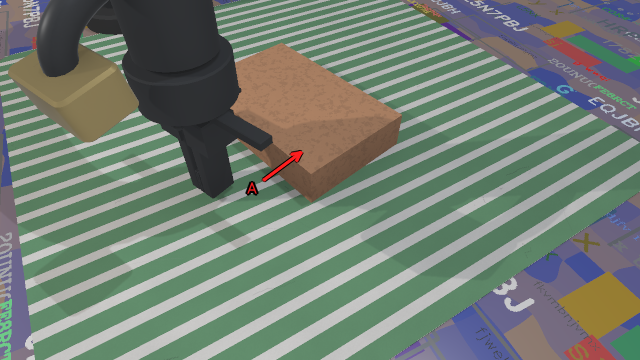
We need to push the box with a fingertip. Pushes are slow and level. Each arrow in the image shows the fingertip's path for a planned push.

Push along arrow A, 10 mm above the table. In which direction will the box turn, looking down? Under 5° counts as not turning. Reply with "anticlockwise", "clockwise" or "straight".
anticlockwise

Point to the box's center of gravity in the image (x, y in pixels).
(294, 111)
